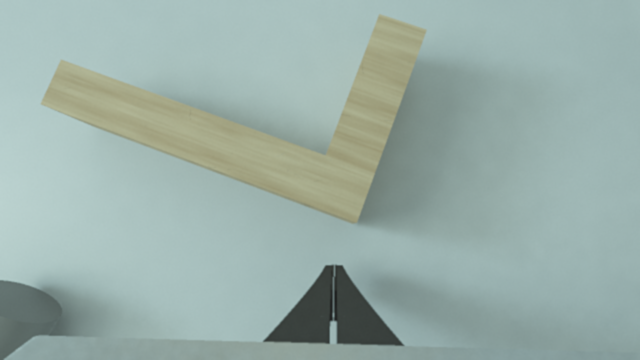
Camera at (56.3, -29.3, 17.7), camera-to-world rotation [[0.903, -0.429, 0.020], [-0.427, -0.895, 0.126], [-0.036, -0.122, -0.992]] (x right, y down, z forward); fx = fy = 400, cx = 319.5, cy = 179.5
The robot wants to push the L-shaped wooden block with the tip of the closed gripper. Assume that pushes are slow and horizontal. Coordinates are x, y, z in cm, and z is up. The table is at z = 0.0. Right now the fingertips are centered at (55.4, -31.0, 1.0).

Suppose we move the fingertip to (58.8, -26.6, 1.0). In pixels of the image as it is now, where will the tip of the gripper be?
(359, 145)

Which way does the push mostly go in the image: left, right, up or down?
up

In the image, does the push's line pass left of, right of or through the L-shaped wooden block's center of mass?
Right of it

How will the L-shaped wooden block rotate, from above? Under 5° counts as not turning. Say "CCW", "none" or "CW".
CCW
